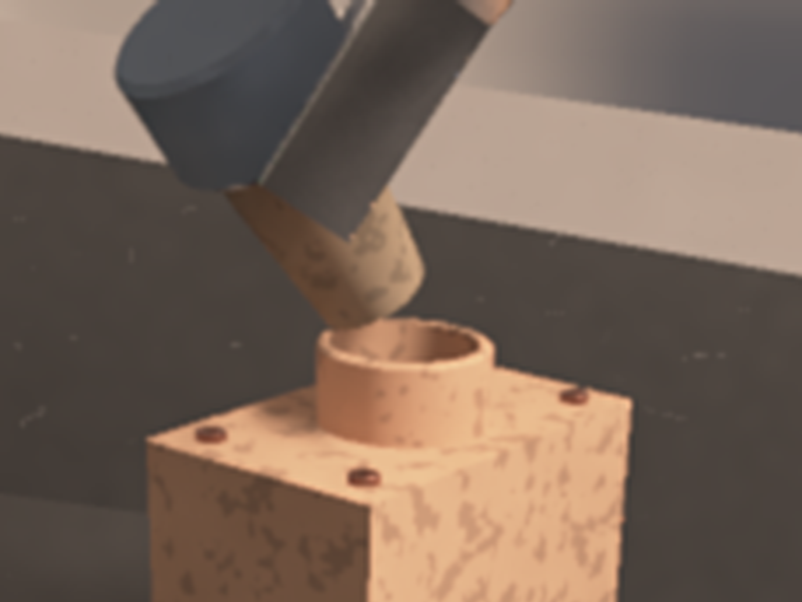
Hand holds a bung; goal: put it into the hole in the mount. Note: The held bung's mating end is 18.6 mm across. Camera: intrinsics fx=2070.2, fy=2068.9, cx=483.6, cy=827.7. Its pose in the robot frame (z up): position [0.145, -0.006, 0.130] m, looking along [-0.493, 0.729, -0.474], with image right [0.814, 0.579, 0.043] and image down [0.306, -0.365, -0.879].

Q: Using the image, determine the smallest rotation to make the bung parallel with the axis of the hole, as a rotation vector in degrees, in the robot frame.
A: [-33, 11, 0]

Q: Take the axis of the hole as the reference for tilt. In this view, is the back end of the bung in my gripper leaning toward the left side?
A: Yes

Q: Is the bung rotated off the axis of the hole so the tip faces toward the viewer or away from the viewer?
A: Away

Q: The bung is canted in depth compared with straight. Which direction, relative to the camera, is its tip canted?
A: Away from the camera

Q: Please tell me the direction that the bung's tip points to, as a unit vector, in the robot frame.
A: [0.18, 0.54, -0.82]

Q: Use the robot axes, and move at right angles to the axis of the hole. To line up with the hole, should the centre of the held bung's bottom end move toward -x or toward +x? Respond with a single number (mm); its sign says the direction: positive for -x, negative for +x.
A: -9

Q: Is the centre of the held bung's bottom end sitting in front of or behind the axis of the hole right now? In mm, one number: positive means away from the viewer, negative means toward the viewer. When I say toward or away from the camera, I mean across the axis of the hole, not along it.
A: 9

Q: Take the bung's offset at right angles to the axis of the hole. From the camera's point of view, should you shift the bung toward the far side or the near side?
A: The near side

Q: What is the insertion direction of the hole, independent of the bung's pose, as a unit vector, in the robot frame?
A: [0.00, 0.00, -1.00]

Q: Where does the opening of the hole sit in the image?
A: [405, 342]

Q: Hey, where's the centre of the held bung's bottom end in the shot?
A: [372, 290]

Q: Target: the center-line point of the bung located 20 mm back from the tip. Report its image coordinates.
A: [296, 164]

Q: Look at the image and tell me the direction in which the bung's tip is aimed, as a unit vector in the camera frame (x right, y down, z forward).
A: [0.42, 0.58, 0.70]

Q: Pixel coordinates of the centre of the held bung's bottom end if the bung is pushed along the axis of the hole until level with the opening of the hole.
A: [371, 323]

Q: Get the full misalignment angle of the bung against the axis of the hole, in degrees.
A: 35
